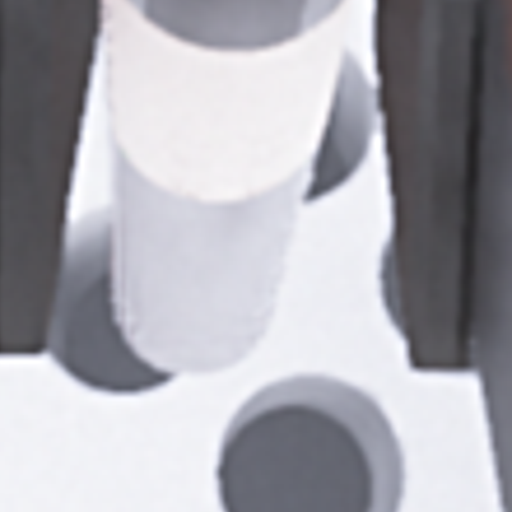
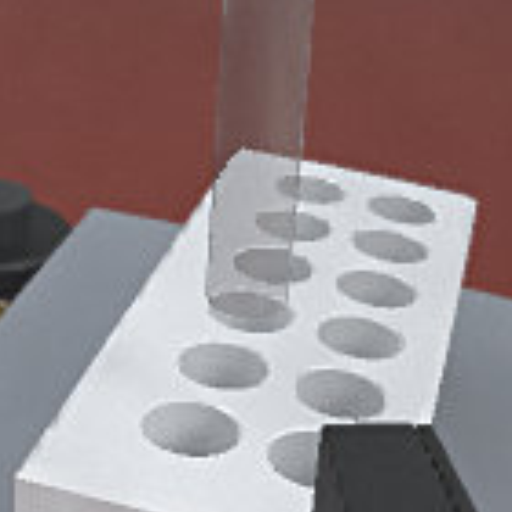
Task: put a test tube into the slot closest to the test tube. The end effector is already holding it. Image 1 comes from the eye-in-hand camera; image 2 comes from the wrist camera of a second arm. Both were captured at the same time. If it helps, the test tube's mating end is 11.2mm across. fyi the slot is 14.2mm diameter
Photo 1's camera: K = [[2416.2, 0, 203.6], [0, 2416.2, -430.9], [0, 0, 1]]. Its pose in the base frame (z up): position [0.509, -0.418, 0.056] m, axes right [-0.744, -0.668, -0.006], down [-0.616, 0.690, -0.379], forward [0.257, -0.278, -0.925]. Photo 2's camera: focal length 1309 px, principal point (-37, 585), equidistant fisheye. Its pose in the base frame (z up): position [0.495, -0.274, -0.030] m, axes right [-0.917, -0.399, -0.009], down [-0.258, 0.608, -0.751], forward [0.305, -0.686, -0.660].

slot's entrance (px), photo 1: (124, 296)
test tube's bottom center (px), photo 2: (245, 304)
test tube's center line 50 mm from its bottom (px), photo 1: (218, 74)
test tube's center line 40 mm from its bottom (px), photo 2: (267, 11)

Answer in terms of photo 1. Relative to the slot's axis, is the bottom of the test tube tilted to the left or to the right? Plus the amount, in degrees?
left, 2 deg

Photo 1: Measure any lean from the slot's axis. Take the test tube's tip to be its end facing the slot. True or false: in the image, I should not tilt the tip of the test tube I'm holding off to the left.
True
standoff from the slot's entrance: 19.8 mm

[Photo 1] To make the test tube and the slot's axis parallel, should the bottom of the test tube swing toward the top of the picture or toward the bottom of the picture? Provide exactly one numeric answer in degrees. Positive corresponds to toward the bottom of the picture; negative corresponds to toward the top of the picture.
-7
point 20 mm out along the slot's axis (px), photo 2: (204, 303)
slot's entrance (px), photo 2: (190, 425)
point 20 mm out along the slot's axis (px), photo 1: (114, 267)
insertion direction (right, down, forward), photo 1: [0.01, 0.38, 0.93]

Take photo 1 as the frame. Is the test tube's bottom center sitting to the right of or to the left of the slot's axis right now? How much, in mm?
right, 5.5 mm

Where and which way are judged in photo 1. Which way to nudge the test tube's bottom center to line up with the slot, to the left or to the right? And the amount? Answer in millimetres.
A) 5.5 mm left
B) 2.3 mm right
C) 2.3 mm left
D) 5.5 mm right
A
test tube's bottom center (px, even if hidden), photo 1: (194, 293)

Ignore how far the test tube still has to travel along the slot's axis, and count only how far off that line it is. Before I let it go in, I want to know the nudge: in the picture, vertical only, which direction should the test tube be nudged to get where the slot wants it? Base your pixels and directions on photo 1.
Up

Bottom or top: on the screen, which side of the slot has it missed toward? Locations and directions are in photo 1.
bottom
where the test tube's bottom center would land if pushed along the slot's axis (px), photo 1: (197, 320)
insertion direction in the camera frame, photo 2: [0.01, 0.75, 0.66]
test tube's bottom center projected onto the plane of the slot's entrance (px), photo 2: (230, 425)

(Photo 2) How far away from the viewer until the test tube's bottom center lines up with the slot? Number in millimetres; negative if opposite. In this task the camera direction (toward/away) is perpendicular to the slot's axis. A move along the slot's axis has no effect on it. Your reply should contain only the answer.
-1.4

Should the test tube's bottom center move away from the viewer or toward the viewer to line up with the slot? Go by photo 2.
toward
